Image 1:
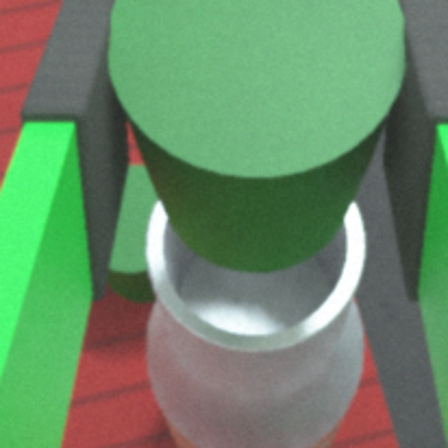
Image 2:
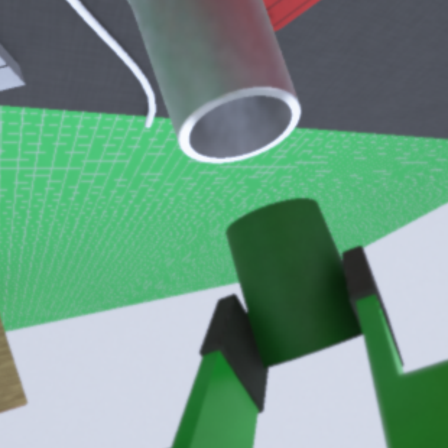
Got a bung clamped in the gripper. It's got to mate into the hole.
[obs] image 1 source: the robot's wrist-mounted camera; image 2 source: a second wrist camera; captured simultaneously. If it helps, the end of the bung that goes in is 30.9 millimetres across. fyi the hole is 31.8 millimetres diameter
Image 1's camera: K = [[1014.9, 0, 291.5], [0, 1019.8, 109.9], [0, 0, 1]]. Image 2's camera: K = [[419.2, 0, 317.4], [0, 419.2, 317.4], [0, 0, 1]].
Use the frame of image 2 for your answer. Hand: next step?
It's lined up and straight, so slide it straight in.
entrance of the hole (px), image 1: (255,241)
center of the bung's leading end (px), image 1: (256,178)
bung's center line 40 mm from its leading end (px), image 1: (257,38)
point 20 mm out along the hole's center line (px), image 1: (255,197)
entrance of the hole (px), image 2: (241,130)
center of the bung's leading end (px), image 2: (272,220)
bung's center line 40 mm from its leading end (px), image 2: (317,349)
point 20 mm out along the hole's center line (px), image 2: (263,193)
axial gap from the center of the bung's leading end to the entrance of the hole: 0.028 m
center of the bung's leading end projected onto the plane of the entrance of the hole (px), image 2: (241,130)
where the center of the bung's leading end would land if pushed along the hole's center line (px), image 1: (256,242)
